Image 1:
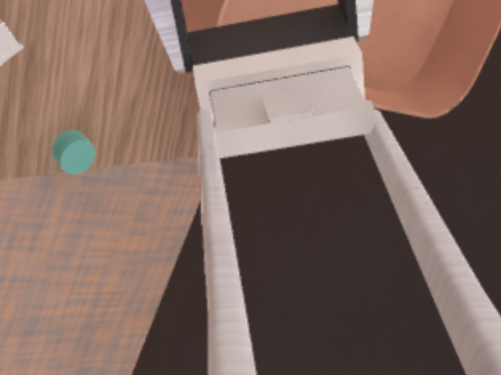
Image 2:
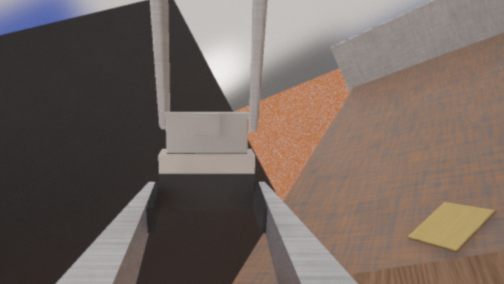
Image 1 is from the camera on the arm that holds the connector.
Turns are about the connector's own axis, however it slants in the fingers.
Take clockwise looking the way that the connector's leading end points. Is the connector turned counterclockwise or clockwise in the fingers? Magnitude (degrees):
Counterclockwise, 12 degrees

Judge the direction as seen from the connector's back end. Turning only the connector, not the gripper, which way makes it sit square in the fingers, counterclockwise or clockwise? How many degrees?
Clockwise, 12 degrees
